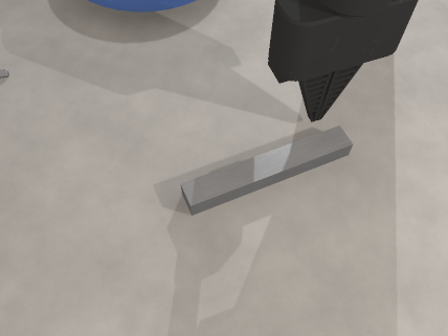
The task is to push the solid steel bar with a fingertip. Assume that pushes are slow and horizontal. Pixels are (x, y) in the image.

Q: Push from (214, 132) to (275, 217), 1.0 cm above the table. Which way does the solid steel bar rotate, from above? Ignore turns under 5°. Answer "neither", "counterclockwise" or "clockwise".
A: counterclockwise
